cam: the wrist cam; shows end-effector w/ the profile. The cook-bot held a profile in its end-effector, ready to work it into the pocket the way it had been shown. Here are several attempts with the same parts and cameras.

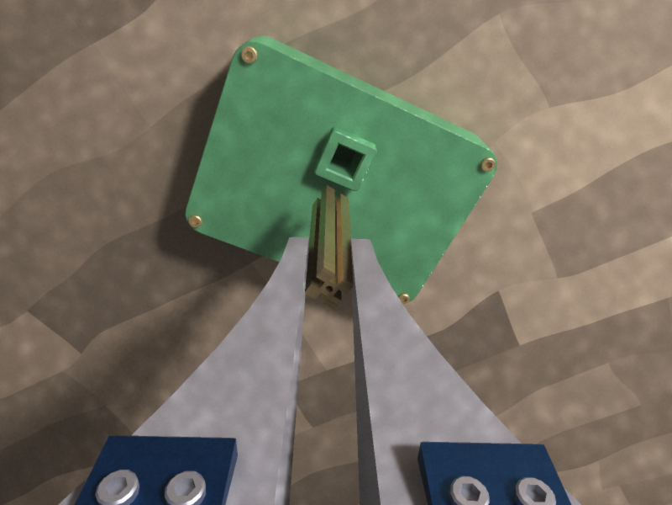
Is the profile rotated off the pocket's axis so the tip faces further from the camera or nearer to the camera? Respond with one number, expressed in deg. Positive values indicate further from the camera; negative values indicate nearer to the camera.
0.0
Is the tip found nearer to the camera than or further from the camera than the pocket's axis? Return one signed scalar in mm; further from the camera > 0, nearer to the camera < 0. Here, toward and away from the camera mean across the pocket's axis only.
11
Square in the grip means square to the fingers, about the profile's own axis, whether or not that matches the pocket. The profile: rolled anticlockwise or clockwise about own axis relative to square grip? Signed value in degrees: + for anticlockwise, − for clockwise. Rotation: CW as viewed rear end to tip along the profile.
-31.6
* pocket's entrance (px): [345, 162]
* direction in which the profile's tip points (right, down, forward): [0.00, -0.50, 0.87]

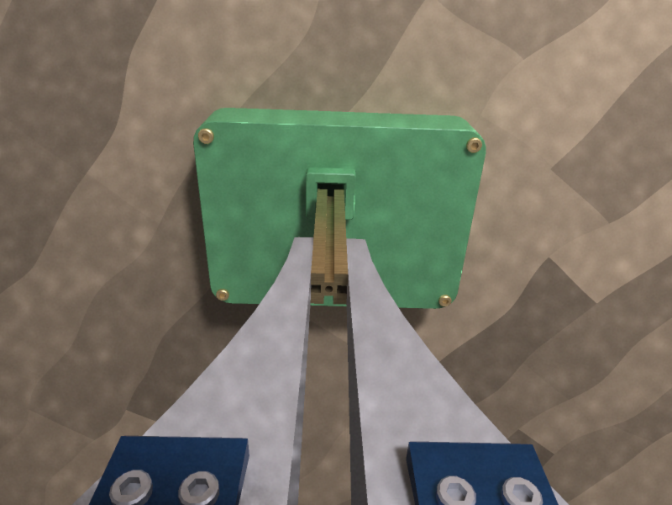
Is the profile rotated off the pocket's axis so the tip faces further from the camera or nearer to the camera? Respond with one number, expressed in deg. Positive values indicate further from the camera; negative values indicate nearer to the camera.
0.0
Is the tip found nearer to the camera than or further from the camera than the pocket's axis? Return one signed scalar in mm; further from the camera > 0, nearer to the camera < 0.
0
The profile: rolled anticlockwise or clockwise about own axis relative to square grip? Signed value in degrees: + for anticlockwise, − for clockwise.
0.0
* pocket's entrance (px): [330, 197]
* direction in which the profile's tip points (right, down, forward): [0.00, -0.50, 0.87]
